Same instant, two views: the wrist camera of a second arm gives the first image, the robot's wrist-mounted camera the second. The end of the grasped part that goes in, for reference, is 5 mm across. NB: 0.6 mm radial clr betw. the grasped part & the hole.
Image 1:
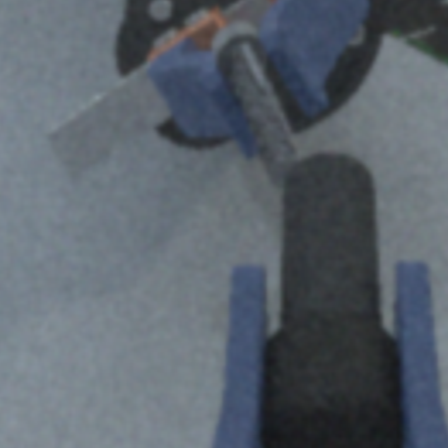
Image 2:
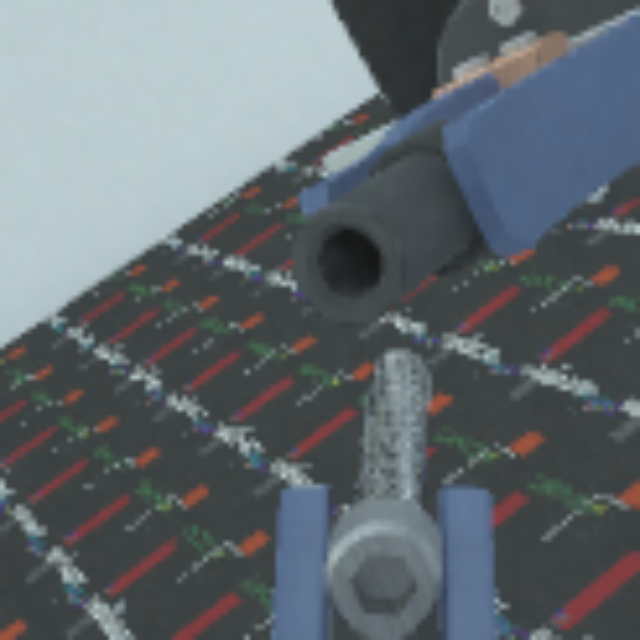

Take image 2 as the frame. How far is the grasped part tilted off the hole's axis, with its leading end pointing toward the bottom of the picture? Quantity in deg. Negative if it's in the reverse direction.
-2.8

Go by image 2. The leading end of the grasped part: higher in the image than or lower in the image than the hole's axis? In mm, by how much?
6 mm lower

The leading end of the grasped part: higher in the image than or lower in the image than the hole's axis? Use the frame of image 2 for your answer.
lower

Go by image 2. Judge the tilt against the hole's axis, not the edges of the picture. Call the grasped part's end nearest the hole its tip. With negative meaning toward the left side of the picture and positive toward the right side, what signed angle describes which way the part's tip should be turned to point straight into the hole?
+17.1°

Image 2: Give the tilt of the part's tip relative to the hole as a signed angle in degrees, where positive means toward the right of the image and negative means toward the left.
-17.1°

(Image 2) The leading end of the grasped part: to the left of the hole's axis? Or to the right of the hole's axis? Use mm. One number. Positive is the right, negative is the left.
9

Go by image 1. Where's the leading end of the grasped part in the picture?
[287, 173]

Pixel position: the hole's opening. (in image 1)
[329, 185]

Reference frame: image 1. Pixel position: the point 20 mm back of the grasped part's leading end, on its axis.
[257, 95]

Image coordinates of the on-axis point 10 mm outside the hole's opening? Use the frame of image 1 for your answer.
[328, 126]

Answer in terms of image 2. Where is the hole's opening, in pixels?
[347, 265]

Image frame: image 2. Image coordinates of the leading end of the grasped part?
[399, 378]

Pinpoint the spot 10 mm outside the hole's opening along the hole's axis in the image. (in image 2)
[306, 295]

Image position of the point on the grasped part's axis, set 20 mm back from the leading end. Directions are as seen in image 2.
[391, 480]

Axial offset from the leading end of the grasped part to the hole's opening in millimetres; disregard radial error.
11 mm

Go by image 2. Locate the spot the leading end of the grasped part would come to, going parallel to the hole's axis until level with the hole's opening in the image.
[441, 338]

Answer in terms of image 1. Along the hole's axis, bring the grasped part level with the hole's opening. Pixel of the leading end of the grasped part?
[285, 242]
